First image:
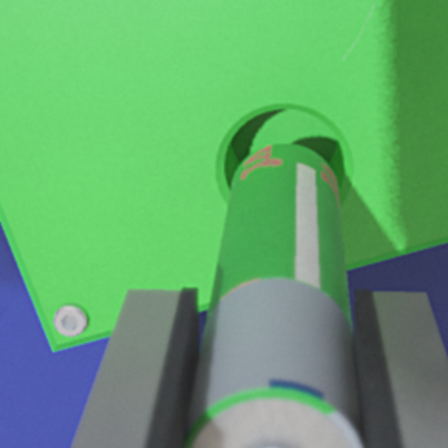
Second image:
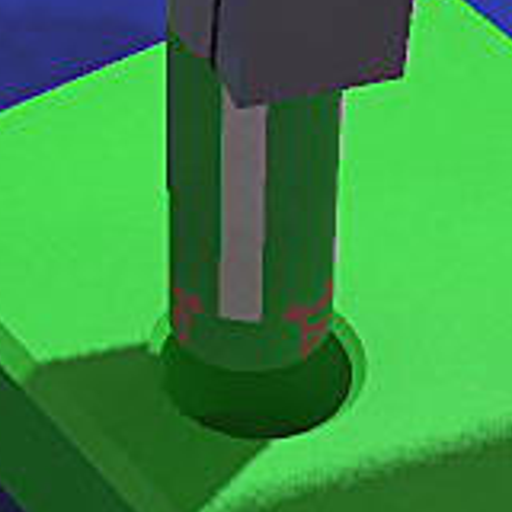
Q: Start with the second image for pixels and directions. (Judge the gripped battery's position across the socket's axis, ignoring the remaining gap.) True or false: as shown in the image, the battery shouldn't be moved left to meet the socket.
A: True
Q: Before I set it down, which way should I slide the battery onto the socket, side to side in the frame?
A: Right
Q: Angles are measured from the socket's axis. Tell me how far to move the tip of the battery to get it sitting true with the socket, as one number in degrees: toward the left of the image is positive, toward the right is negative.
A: 3°
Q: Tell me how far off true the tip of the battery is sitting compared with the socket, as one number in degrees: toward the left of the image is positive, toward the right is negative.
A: -3°
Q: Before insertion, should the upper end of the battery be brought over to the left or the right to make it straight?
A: right
